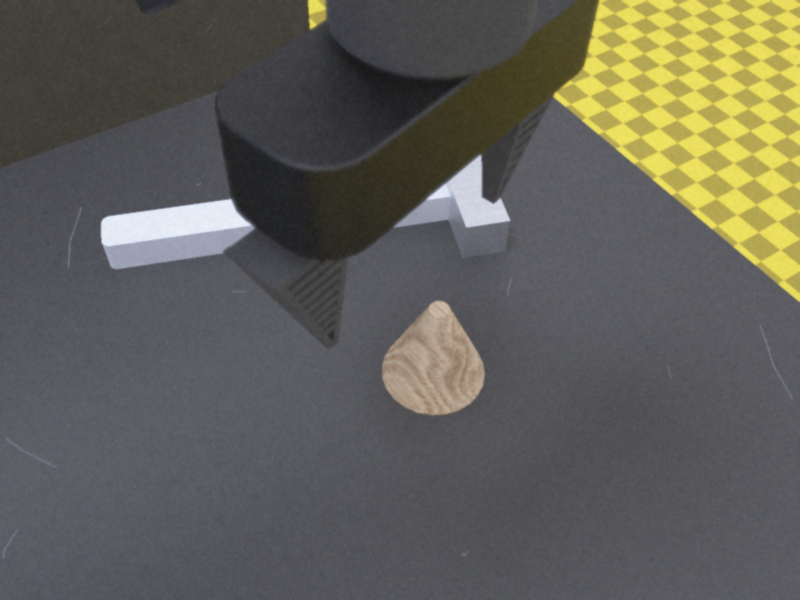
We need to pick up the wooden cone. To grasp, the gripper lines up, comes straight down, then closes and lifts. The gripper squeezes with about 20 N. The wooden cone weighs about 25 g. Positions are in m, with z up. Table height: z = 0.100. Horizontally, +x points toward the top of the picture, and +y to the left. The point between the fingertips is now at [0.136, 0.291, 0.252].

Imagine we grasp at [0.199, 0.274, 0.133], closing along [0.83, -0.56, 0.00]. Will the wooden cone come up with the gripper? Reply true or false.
true
